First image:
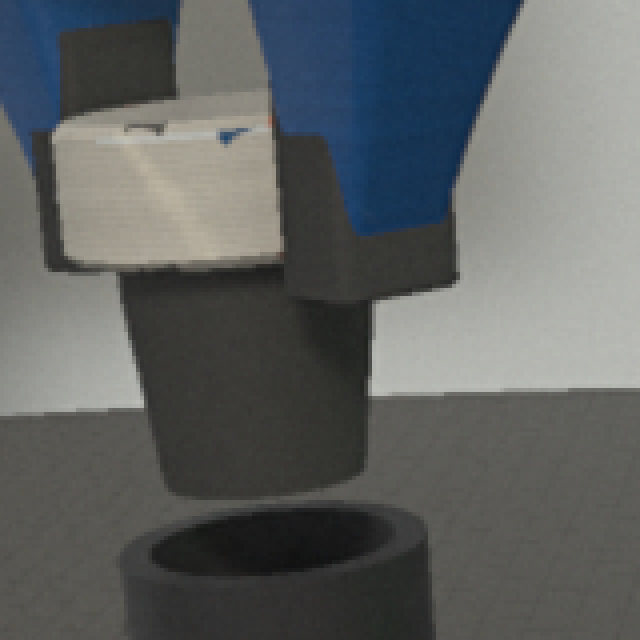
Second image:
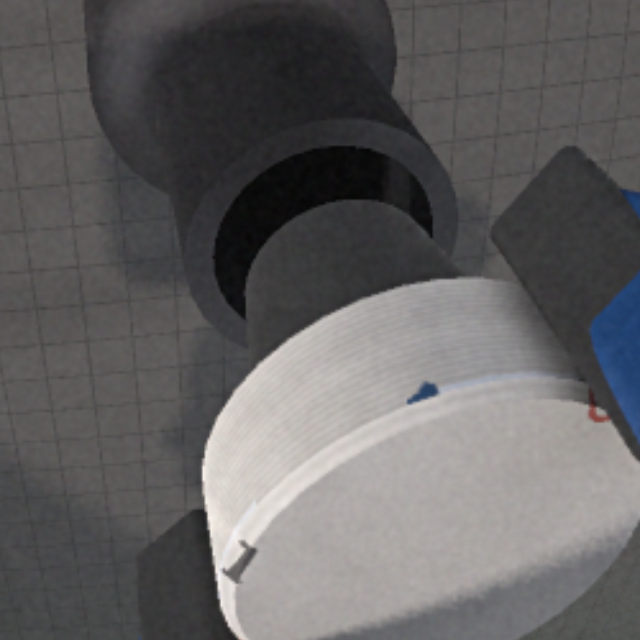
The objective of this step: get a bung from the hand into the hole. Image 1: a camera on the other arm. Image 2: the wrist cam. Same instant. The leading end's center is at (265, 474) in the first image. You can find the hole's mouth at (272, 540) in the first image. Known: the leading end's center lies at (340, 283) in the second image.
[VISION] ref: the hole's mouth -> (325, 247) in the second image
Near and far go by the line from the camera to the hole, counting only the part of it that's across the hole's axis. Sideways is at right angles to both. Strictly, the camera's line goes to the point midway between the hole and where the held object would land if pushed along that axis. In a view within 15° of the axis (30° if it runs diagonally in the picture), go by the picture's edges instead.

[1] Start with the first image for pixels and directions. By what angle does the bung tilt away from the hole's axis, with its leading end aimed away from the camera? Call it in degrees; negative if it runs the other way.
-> 0
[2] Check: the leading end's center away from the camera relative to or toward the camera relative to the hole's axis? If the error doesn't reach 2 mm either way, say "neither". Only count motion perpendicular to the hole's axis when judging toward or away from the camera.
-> neither
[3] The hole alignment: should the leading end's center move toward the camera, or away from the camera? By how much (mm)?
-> 0.0 mm
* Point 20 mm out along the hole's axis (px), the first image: (253, 344)
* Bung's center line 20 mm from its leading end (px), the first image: (247, 275)
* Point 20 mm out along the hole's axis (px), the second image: (374, 364)
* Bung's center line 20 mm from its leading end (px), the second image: (394, 414)
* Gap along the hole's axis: 6.9 mm
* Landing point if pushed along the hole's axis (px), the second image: (325, 247)
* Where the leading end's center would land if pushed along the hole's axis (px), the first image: (272, 541)
